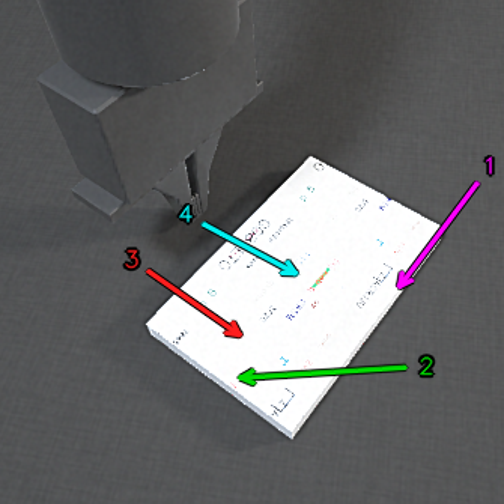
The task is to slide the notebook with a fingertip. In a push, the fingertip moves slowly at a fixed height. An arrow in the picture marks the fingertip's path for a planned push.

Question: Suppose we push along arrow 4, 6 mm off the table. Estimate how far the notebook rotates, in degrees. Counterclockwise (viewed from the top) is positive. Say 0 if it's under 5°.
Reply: 0
